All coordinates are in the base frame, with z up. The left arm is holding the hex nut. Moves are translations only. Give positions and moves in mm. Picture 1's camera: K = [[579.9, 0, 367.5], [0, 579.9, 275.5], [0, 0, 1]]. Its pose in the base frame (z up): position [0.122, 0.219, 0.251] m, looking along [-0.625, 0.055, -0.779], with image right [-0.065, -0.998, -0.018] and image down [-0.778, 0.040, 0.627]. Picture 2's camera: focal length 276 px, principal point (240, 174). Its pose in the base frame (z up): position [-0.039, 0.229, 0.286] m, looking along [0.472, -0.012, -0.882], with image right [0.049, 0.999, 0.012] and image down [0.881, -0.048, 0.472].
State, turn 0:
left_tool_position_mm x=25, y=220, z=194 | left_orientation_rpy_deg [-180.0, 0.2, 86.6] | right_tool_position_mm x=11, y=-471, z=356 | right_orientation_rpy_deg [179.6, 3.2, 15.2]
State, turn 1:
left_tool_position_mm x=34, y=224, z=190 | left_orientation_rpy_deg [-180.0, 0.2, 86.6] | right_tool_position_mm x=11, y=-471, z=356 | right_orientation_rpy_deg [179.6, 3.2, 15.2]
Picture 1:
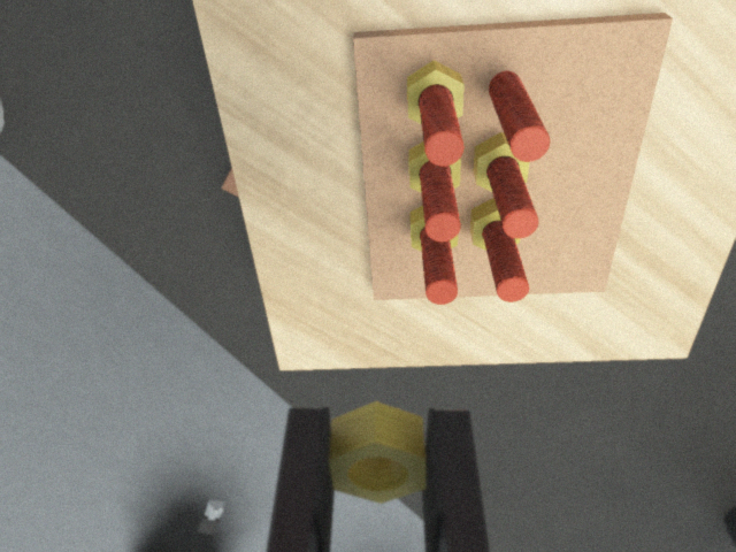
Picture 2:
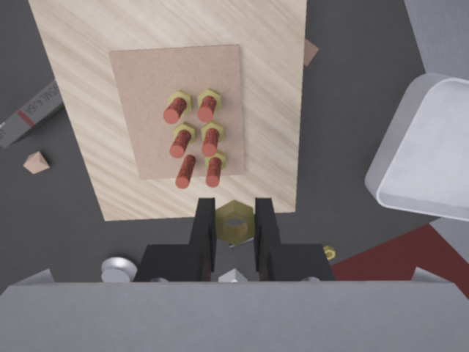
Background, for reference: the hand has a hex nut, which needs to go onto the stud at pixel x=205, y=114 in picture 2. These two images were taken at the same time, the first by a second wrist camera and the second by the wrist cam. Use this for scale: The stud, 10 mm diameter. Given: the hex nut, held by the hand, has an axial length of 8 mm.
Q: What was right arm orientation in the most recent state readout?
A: [179.6, 3.2, 15.2]
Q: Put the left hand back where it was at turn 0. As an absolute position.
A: x=25, y=220, z=194
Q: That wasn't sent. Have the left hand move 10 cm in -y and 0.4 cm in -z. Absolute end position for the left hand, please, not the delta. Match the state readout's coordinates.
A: x=34, y=124, z=186
